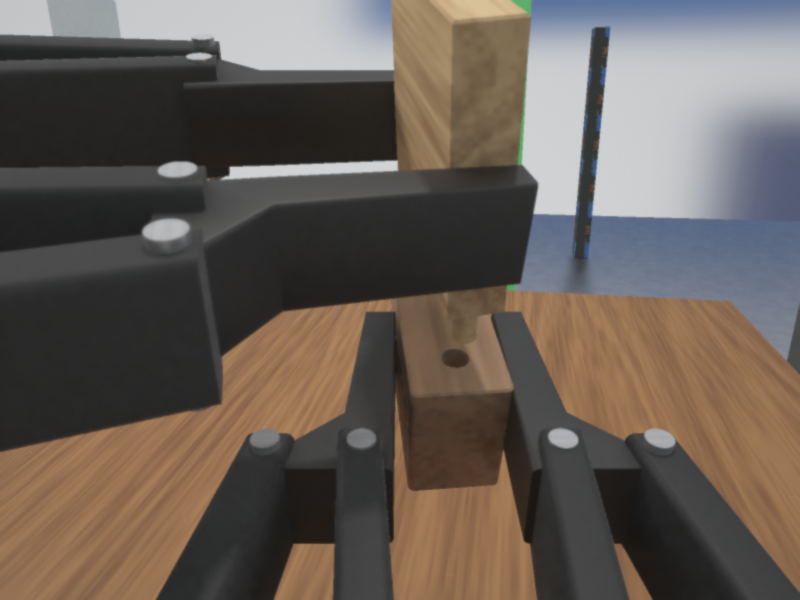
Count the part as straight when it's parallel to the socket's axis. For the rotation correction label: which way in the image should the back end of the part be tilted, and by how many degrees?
Right, 2°
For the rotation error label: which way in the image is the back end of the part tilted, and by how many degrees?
Left, 2°
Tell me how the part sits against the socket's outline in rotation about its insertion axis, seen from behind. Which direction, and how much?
Counterclockwise, 6 degrees
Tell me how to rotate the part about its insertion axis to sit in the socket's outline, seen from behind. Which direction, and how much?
Clockwise, 6 degrees
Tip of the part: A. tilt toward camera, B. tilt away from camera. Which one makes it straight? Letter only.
A
